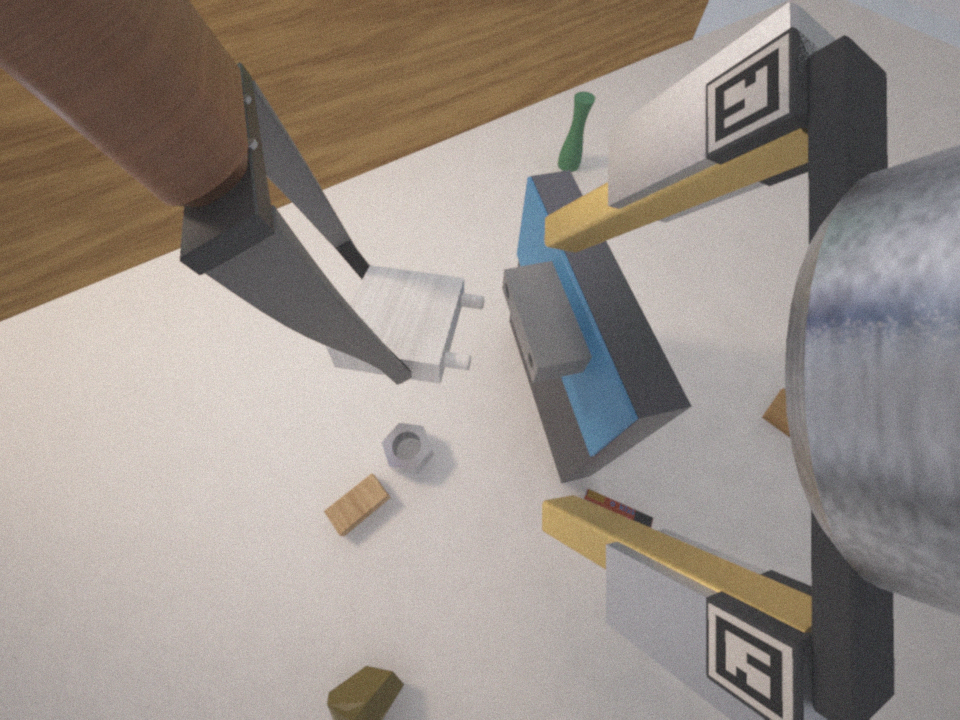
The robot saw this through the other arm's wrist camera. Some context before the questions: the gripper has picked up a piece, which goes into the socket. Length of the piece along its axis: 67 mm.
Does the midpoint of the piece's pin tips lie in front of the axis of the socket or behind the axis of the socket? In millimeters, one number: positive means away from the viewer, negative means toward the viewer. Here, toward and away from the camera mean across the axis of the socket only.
8.7
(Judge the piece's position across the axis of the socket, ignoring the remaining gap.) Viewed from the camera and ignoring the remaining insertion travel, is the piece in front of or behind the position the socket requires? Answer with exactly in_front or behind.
behind
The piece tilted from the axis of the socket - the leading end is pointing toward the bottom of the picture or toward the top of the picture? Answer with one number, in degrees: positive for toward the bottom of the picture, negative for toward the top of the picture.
19
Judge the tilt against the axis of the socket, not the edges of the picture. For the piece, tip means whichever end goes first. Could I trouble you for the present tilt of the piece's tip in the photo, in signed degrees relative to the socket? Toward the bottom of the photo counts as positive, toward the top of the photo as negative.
+19°
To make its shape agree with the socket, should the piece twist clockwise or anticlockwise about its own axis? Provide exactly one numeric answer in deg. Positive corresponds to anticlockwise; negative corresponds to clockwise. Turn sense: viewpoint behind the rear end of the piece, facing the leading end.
-11
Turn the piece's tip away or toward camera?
away
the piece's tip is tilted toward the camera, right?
yes
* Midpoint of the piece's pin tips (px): [477, 331]
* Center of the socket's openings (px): [517, 324]
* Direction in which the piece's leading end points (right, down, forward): [0.99, 0.15, -0.07]
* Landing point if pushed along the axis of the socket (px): [513, 323]
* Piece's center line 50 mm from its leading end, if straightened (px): [380, 349]
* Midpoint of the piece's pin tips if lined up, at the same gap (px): [479, 331]
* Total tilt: 23°
